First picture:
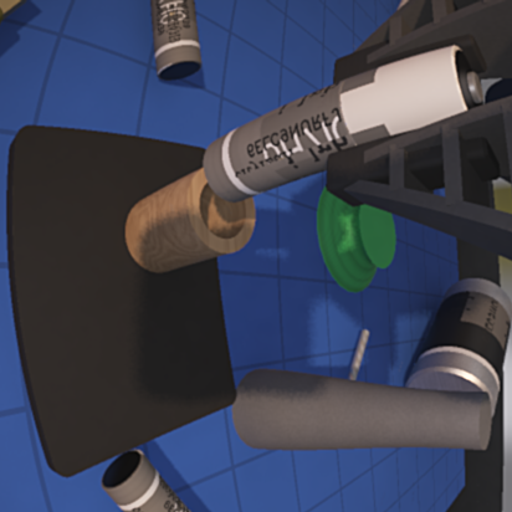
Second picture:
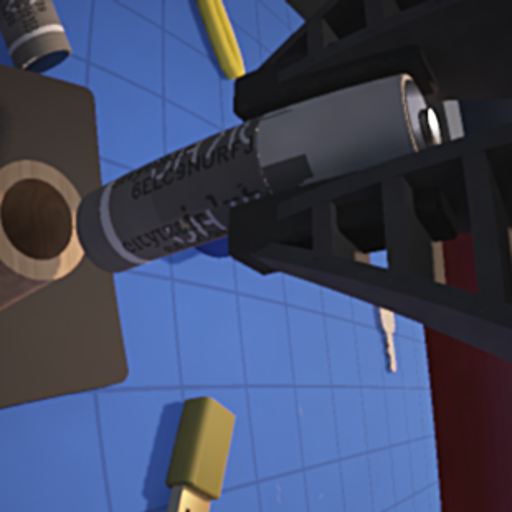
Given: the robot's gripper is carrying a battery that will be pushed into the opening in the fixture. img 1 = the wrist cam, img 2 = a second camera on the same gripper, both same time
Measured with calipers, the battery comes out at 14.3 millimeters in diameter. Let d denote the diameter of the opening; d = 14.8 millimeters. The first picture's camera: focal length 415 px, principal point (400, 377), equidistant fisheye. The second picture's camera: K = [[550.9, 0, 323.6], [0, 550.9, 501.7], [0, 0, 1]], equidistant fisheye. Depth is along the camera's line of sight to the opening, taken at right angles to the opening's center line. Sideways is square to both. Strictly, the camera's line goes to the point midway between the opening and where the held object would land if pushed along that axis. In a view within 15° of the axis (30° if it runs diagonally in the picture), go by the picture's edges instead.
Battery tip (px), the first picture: (228, 170)
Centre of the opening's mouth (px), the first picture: (223, 207)
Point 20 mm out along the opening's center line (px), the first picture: (291, 185)
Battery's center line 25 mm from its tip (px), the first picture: (328, 128)
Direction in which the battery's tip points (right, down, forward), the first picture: [-0.90, 0.01, 0.43]
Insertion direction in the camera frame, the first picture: [-0.91, -0.01, 0.41]
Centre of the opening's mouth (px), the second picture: (38, 218)
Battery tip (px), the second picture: (107, 231)
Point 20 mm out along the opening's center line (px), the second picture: (120, 167)
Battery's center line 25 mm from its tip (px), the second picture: (239, 179)
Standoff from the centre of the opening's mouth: 9 mm
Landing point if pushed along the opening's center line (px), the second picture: (72, 249)
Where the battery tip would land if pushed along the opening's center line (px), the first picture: (200, 182)

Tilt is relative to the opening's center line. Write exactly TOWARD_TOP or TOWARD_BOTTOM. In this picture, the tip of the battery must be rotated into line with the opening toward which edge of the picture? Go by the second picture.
TOWARD_BOTTOM

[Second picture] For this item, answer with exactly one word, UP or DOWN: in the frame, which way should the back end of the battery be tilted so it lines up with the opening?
UP

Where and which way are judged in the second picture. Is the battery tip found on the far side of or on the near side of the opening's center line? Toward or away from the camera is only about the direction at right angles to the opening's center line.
Far side

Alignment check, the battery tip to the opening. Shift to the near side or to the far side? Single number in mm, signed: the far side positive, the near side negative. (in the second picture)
-3

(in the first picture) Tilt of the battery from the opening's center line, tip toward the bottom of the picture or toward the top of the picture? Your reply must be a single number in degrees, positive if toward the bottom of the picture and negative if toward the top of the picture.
2

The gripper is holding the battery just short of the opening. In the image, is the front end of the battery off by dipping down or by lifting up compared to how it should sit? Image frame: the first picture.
down
